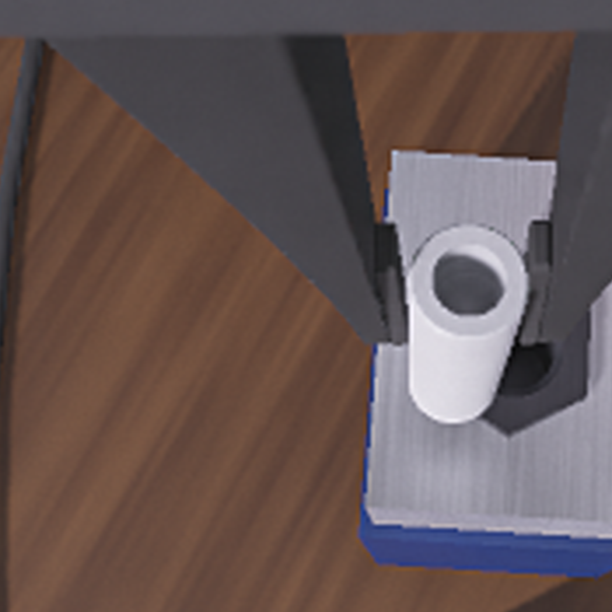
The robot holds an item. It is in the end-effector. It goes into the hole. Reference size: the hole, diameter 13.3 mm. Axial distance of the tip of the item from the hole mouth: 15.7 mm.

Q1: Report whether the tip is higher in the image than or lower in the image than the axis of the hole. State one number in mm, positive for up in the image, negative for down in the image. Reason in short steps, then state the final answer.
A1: Tip at (453, 379), hole at (513, 348)
Gap along the axis ≈ 15.7 mm
Pushed straight in, it lands at (452, 402)
Its miss has a component of 54.8 px down in the image
Scale that way ≈ 6.13 px/mm
Offset = 54.8 / 6.13 = 8.9 mm
=> -8.9
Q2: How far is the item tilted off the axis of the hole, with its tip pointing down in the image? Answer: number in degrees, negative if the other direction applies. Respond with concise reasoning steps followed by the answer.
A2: Tip at (453, 379)
30 mm back along its center line: (462, 324)
If it were straight, that would be at (455, 320)
The difference has a component of 3.8 px down in the image
At about 8.06 px/mm, that's 3.8 / 8.06 = 0.5 mm
Its back end leans asin(0.5 / 30) = 1° that way, so its tip points up in the image
=> -1
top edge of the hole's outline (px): (513, 308)
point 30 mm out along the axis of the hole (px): (526, 289)
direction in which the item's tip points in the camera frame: [-0.05, 0.15, 0.99]
